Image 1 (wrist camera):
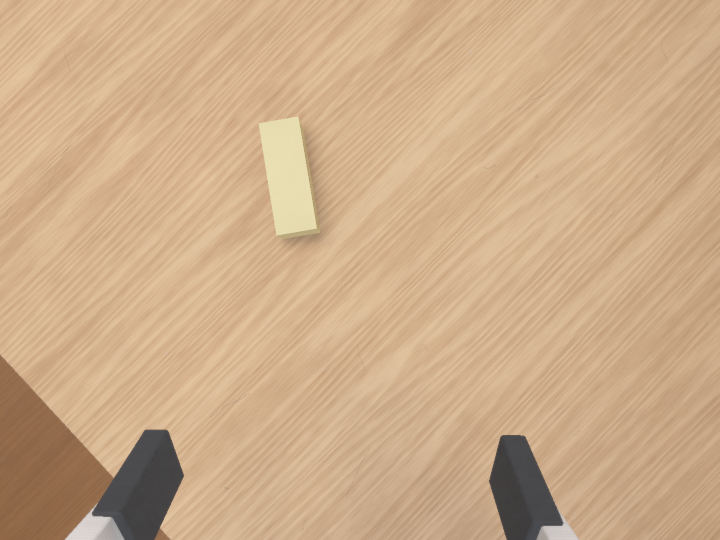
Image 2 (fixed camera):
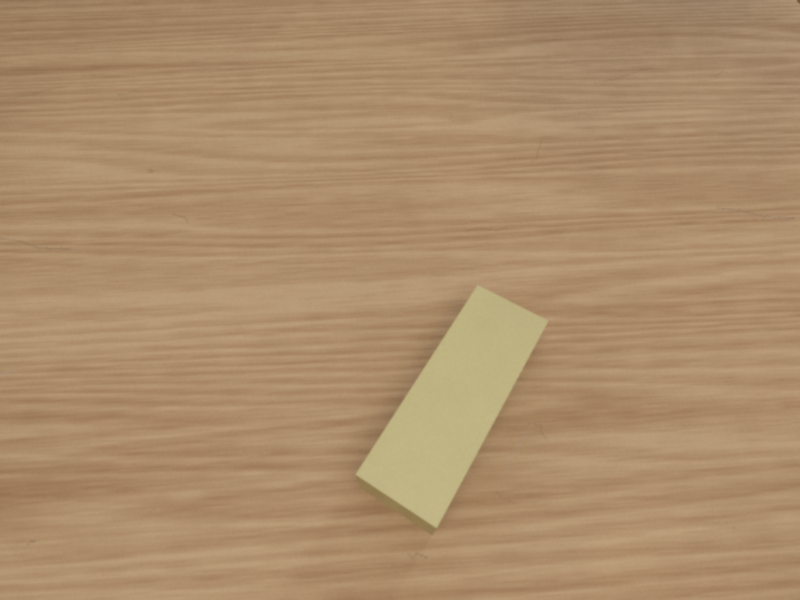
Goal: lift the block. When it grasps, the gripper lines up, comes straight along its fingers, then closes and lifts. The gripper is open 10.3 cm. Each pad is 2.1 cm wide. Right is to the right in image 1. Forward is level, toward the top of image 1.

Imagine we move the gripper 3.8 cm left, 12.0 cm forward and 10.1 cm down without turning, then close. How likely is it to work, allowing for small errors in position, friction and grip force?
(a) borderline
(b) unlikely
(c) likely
b

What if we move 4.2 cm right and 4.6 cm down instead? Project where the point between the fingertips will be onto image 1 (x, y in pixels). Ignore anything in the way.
(438, 409)

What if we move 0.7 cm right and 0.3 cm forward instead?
(356, 446)

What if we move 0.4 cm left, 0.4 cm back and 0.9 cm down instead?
(326, 456)

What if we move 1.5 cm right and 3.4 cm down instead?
(378, 419)
